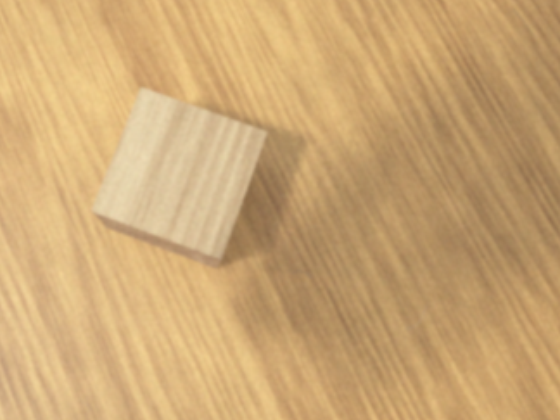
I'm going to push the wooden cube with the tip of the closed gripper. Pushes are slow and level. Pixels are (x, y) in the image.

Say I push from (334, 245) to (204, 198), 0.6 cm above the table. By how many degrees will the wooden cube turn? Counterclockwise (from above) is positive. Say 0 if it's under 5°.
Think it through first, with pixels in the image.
In the image, it goes mostly left.
The center of mass is at (180, 183). Projected to the push's height, it's at (181, 191).
The push's line passes through the center of mass.
Pushing left, through the center of mass, slides it with almost no turn.
Answer: 0
